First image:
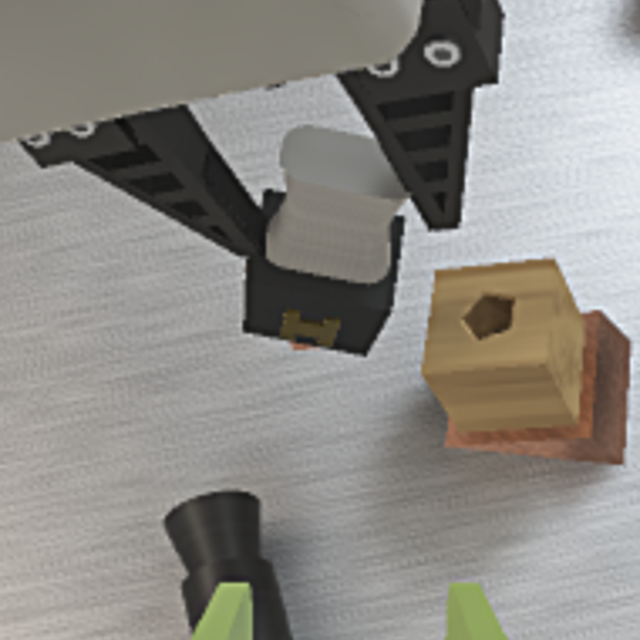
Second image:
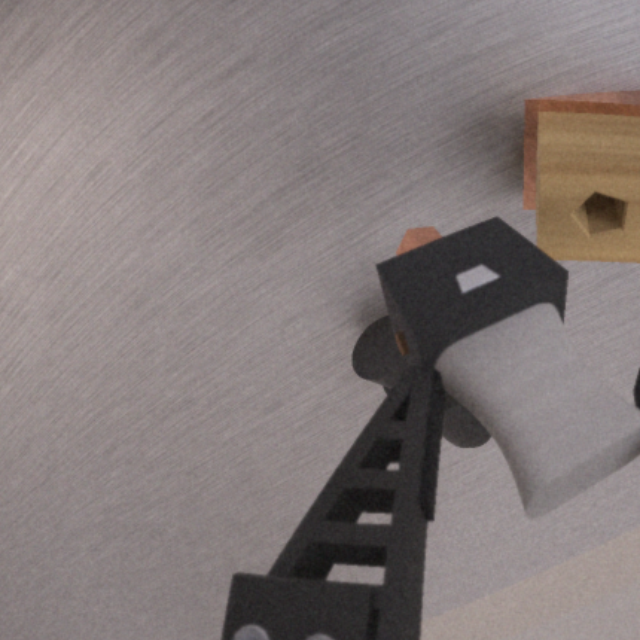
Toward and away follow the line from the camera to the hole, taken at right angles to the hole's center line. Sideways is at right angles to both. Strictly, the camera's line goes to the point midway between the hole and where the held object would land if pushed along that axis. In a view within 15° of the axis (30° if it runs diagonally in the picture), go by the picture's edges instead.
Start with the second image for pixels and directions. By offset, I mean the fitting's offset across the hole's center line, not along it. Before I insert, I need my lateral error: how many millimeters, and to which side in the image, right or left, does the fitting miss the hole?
33.2 mm, left

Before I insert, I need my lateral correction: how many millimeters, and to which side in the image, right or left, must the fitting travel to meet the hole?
33.2 mm, right

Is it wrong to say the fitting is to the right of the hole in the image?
Yes

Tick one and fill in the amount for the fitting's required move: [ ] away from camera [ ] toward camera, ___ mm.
Toward camera, 4.3 mm

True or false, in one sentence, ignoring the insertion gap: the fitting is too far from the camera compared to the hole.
True, it is too far from the camera.

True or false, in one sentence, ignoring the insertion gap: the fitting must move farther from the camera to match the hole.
False, it must not move farther from the camera.

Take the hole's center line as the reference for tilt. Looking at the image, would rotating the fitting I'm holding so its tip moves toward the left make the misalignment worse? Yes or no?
Yes

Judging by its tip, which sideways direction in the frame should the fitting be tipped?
Right

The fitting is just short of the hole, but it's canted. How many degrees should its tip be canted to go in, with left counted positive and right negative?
-32.6°
